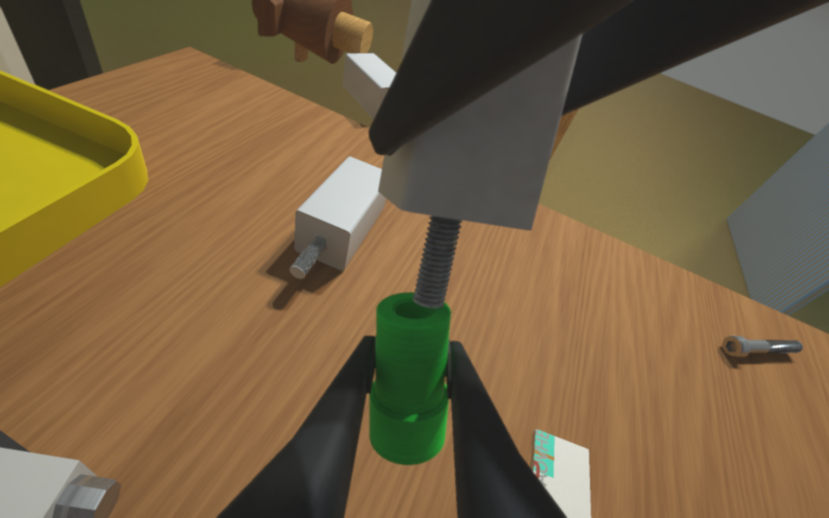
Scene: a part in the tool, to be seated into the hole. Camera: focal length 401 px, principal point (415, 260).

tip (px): (428, 302)
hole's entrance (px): (413, 307)
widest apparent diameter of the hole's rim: 38 px
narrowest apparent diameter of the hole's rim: 18 px
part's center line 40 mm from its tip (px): (464, 133)
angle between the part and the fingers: 55°
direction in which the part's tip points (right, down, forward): [-0.19, 0.95, 0.25]
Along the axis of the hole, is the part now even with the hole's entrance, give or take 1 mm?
yes
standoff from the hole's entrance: 0.8 mm
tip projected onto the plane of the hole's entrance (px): (427, 305)
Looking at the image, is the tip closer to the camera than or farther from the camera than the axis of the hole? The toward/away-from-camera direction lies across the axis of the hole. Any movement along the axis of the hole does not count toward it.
farther
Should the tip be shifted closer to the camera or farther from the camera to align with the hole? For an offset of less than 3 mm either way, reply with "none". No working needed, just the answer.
none
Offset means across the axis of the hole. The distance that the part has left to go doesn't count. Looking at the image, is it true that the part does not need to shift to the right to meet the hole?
Yes
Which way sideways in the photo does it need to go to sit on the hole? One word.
left
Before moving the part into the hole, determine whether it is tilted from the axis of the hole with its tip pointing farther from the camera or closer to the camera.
closer
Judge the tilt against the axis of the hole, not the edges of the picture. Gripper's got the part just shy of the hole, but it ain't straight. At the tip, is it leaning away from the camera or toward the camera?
Toward
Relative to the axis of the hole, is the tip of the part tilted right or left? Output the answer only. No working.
left
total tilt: 11°
